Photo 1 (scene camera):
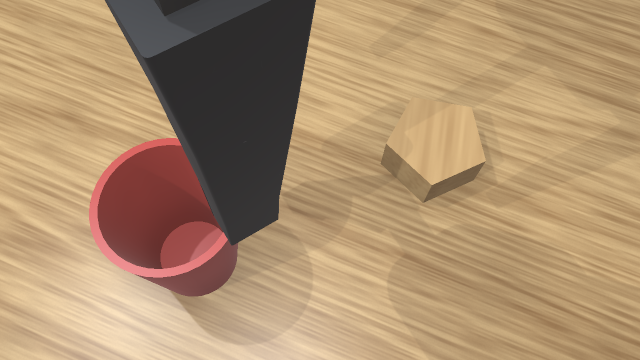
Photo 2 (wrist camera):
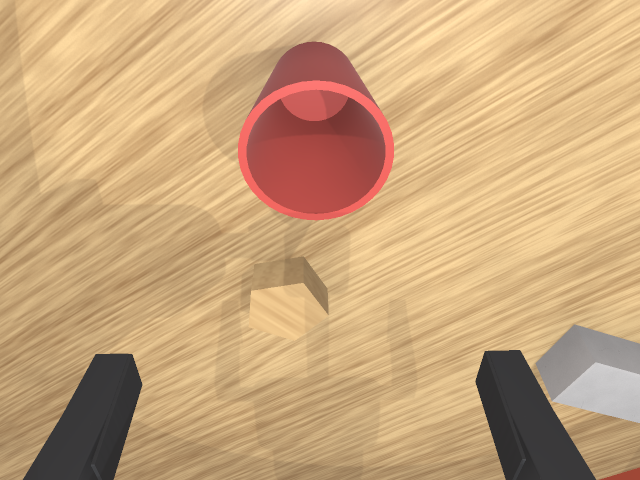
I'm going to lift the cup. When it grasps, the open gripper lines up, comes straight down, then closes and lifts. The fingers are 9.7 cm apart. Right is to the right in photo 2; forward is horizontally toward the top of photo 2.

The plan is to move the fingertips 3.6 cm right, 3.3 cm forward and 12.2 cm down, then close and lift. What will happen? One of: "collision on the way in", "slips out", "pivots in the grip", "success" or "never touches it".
collision on the way in
